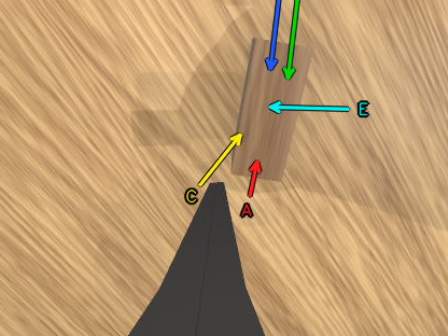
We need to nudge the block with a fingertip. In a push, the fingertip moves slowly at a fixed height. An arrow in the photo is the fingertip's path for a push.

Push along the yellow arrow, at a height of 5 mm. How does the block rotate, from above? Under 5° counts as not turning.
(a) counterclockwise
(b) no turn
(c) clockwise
a
